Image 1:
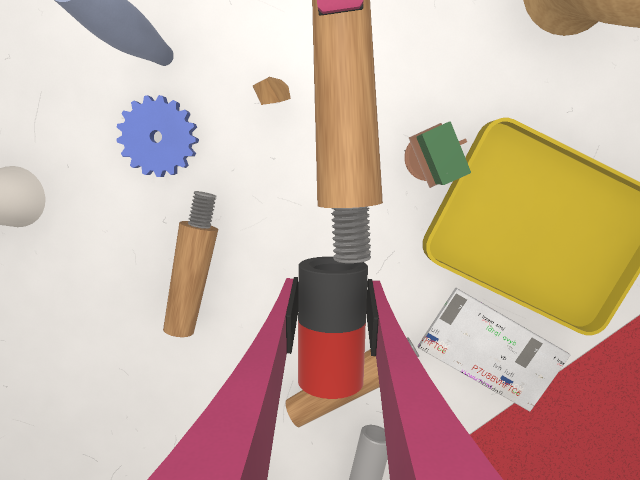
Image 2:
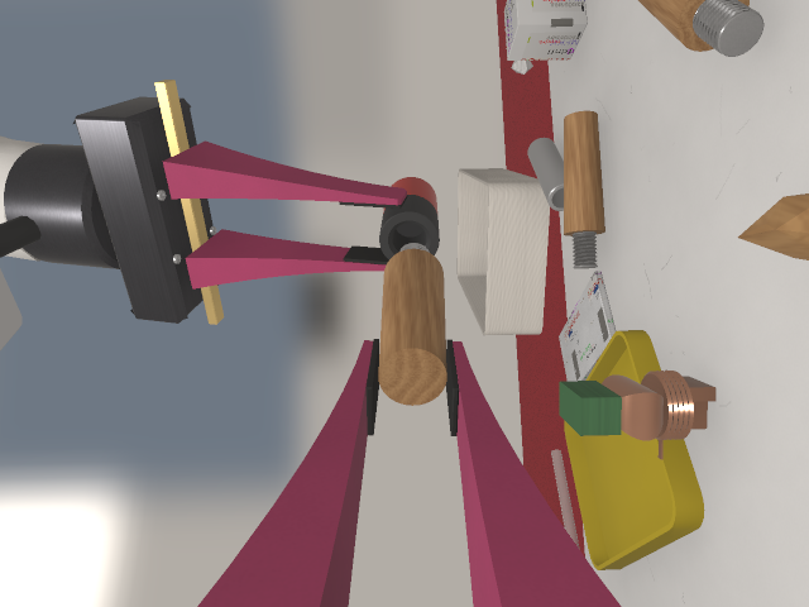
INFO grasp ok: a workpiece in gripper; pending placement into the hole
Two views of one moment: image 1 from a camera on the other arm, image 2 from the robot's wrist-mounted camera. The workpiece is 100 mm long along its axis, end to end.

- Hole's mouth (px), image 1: (333, 264)
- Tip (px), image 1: (352, 259)
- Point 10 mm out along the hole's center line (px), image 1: (333, 240)
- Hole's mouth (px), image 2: (409, 240)
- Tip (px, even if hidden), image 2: (414, 257)
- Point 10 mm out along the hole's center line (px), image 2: (408, 249)
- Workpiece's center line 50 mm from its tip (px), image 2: (413, 304)
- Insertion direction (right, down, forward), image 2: [0.03, -0.51, 0.86]
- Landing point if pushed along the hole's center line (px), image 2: (414, 255)
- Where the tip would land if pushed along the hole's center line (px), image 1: (352, 263)
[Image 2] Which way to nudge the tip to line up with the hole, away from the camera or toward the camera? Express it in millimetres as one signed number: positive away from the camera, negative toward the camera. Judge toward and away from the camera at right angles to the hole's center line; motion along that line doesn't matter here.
-7.8
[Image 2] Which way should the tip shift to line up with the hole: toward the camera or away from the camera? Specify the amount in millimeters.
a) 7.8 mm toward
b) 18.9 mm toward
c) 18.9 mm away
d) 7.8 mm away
a
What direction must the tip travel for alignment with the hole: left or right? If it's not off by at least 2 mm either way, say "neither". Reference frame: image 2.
Left
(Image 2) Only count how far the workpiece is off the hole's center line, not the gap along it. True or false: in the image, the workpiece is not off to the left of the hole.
True
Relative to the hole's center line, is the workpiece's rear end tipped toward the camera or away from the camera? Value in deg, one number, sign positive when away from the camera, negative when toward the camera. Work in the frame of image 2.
-4
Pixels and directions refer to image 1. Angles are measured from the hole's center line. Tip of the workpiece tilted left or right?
Right
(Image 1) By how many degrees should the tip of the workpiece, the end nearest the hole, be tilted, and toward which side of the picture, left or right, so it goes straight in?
4° to the left
